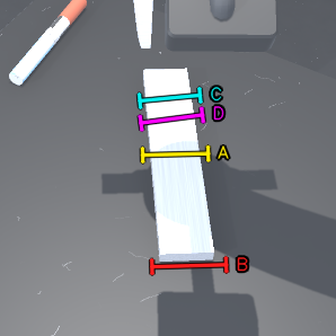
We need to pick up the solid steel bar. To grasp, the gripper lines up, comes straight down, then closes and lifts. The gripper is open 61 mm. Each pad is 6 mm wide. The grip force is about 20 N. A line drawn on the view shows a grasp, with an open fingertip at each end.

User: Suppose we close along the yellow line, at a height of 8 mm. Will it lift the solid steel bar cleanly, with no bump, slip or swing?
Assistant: Yes
